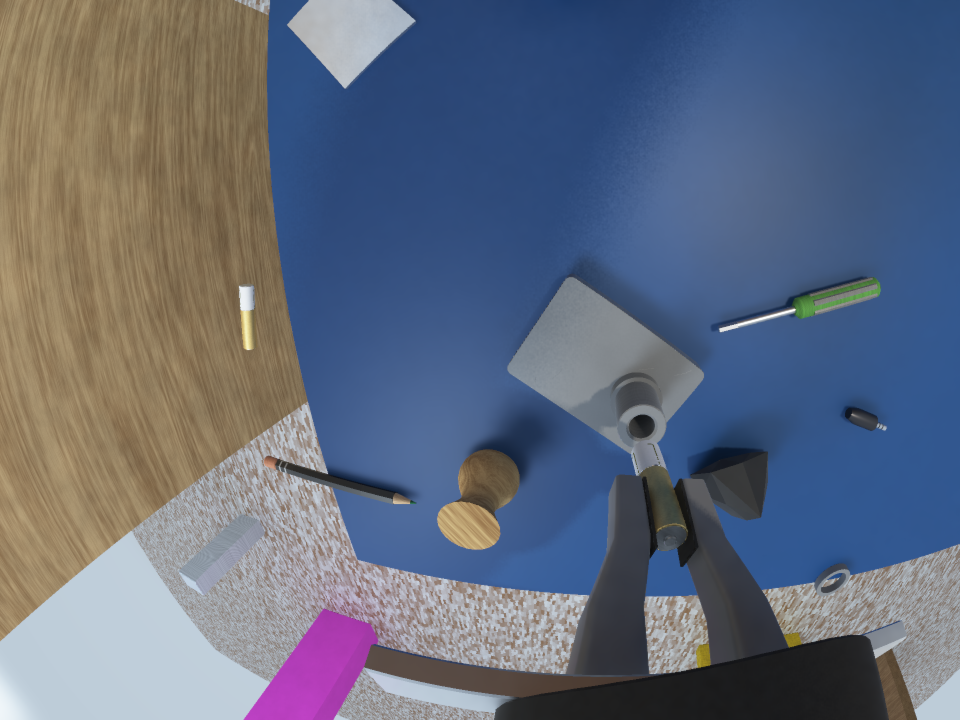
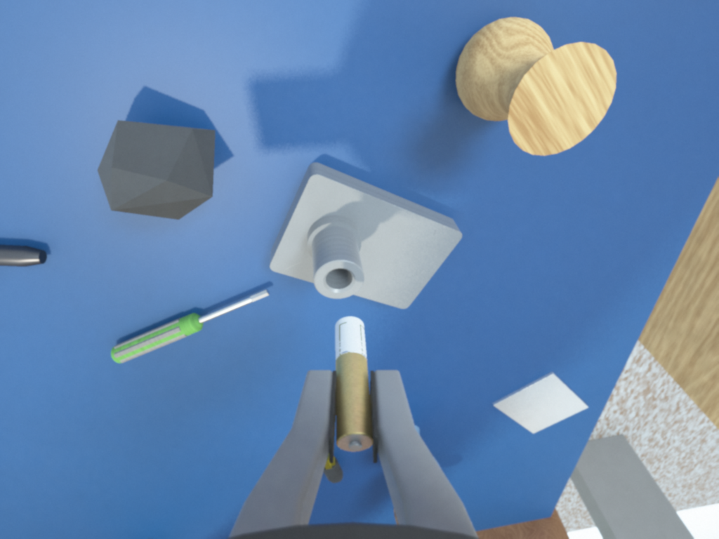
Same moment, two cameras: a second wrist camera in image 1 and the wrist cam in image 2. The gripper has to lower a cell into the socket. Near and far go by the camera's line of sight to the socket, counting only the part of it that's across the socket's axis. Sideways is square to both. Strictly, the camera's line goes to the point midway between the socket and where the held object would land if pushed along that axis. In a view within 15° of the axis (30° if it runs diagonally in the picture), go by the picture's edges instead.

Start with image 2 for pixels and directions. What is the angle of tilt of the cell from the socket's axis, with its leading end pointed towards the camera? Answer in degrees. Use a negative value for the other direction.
-1
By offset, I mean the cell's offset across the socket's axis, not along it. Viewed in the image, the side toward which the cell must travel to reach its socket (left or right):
Left
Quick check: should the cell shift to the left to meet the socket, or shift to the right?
It should shift to the left.
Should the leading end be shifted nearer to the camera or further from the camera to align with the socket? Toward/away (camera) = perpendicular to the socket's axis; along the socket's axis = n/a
nearer
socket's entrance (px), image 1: (642, 427)
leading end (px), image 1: (645, 451)
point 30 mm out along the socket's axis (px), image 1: (649, 468)
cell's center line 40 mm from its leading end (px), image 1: (667, 528)
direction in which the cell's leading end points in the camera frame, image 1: [0.19, -0.34, 0.92]
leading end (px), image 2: (349, 325)
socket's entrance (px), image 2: (339, 280)
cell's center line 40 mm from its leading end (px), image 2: (354, 429)
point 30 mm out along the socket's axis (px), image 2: (347, 336)
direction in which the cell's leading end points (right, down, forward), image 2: [-0.04, -0.62, 0.78]
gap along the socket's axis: 22.9 mm
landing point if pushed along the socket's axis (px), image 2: (343, 284)
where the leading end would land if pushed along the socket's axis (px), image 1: (639, 422)
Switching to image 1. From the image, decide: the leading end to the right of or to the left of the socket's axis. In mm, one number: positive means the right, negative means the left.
-0.6
